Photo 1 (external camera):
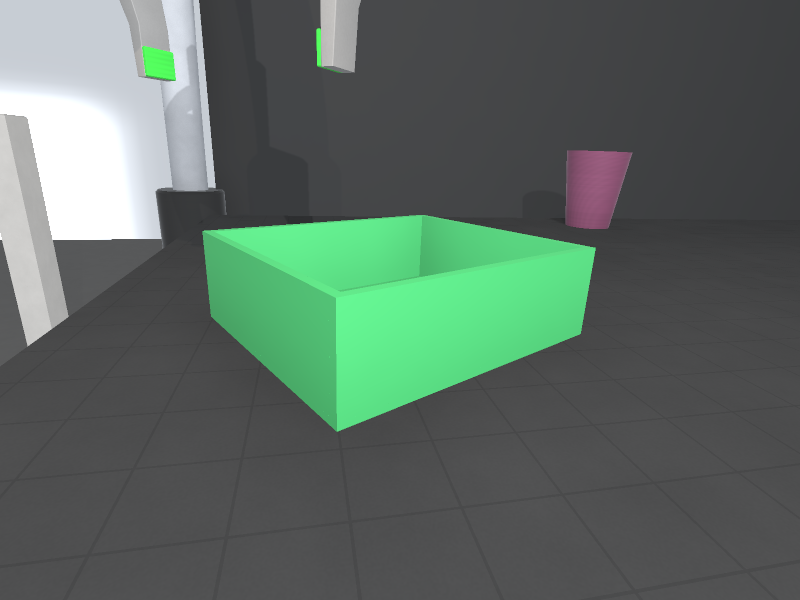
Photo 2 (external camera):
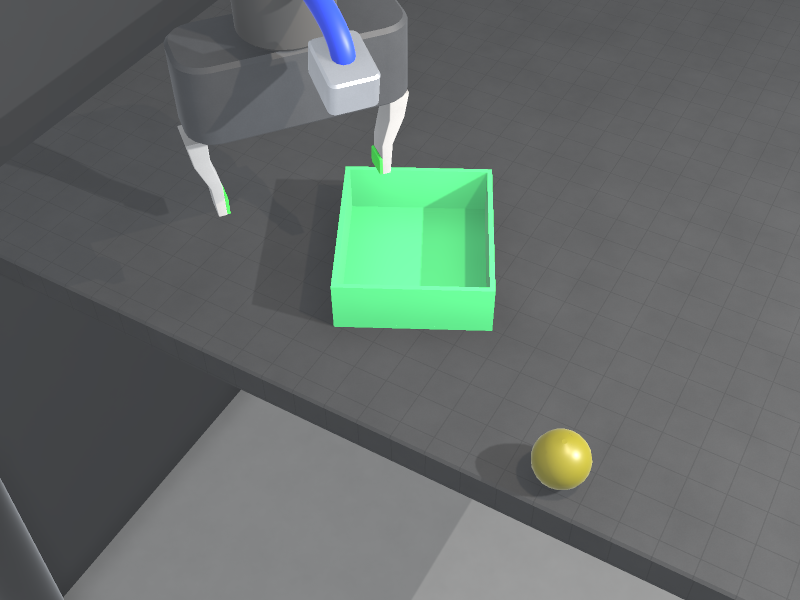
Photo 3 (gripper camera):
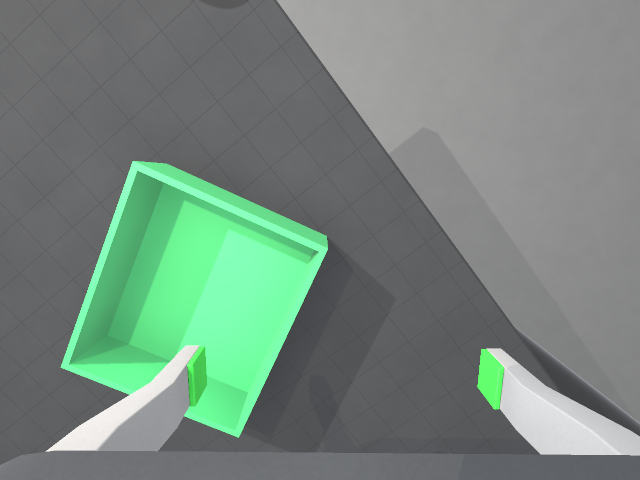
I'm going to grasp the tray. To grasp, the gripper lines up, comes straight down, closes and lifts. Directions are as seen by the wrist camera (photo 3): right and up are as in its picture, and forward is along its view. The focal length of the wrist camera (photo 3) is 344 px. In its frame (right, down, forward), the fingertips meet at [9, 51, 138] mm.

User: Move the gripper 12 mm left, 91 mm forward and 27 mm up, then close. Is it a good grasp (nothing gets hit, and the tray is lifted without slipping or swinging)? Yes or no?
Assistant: Yes

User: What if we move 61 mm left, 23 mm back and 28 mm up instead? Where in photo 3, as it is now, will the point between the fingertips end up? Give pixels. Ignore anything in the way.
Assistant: [163, 308]

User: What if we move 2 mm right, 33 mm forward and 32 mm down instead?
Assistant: [343, 405]

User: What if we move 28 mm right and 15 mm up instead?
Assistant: [412, 329]

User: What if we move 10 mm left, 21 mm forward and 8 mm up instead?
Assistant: [318, 332]

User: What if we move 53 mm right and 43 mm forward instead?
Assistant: [437, 336]

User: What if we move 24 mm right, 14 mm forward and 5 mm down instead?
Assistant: [394, 366]
